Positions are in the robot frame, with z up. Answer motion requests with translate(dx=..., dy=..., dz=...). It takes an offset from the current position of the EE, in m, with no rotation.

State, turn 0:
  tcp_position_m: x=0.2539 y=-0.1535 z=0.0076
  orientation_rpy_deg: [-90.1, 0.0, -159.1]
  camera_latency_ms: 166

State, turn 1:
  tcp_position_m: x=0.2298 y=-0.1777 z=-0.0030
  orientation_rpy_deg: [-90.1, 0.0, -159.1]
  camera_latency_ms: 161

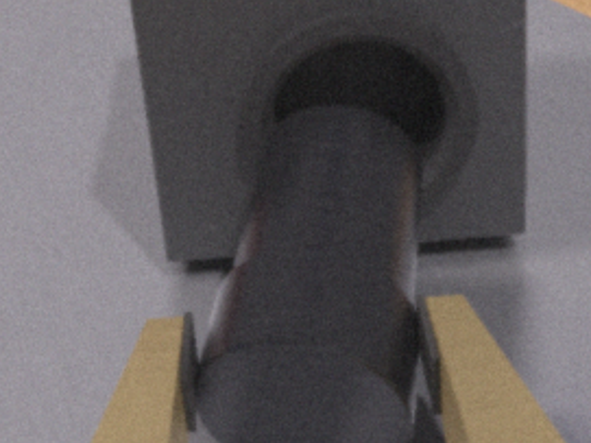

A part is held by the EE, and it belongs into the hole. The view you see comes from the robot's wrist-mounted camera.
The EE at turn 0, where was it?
x=0.2539 y=-0.1535 z=0.0076
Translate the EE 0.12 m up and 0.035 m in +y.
translate(dx=0.0000, dy=0.0350, dz=0.1200)
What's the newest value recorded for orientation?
[-90.1, 0.0, -159.1]
